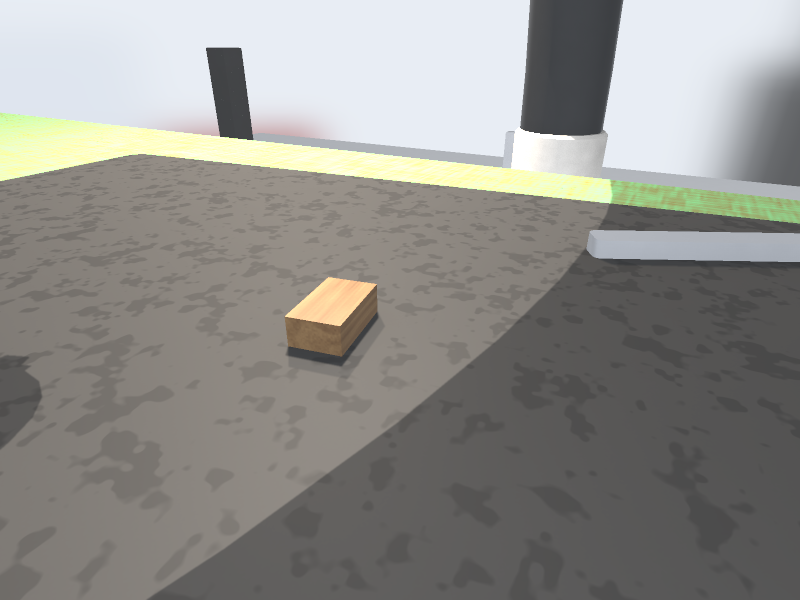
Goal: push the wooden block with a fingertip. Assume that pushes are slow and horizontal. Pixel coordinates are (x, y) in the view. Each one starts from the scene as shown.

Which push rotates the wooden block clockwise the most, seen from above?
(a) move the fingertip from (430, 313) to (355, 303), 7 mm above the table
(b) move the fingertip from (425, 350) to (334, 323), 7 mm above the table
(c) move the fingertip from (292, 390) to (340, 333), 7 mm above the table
(b)
